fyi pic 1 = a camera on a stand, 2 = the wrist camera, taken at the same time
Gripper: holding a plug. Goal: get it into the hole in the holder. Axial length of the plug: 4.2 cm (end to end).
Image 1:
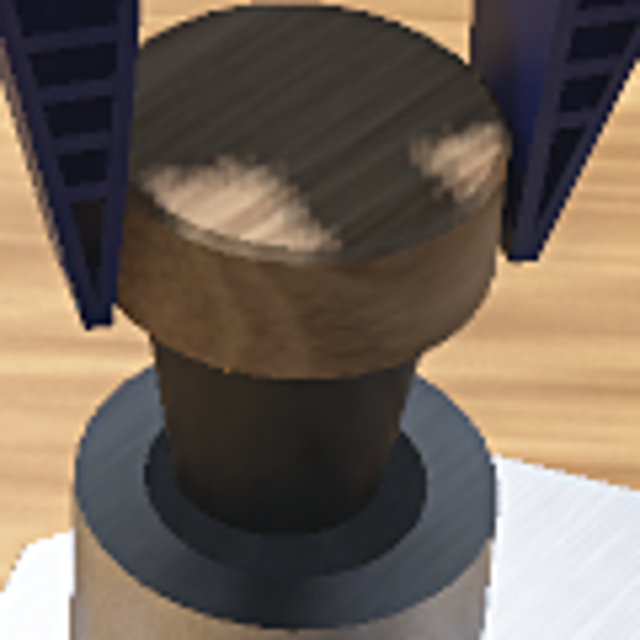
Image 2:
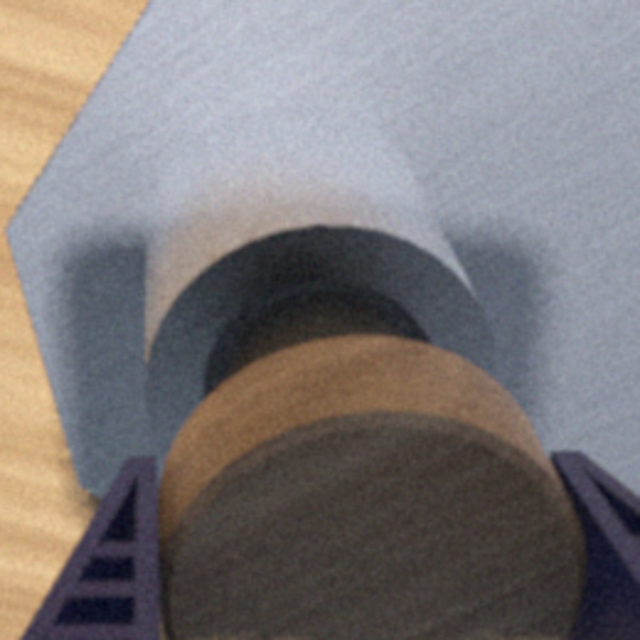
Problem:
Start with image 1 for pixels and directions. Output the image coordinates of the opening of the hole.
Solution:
(285, 477)
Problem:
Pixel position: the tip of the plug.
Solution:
(277, 462)
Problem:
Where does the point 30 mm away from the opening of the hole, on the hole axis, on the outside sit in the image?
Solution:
(302, 240)
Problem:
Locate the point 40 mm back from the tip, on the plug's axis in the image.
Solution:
(298, 140)
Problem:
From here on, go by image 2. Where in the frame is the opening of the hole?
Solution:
(319, 386)
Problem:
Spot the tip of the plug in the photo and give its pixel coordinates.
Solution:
(318, 371)
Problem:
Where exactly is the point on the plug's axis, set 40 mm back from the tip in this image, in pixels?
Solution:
(368, 584)
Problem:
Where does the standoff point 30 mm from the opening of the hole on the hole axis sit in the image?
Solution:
(354, 537)
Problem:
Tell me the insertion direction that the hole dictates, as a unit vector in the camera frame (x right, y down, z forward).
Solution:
[0.02, -0.46, 0.89]
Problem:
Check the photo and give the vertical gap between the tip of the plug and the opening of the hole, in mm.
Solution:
0.2 mm
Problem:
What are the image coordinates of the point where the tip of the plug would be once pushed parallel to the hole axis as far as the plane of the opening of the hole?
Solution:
(318, 370)
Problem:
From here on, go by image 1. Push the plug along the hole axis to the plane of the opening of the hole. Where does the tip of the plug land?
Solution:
(277, 463)
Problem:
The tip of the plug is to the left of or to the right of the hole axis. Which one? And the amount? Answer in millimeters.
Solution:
left, 0.9 mm
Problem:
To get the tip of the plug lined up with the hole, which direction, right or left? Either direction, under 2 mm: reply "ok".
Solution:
ok
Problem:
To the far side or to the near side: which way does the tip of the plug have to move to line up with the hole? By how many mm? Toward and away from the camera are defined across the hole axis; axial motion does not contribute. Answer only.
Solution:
near side, 2.0 mm
